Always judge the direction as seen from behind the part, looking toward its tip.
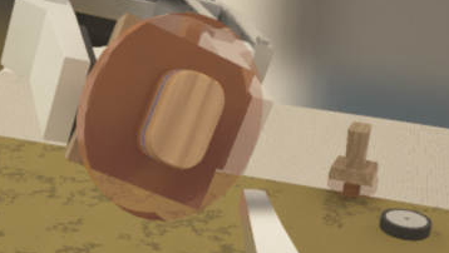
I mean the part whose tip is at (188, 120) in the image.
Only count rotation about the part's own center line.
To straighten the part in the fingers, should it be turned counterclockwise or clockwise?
Clockwise
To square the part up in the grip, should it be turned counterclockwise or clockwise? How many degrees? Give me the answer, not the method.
11.4 degrees clockwise
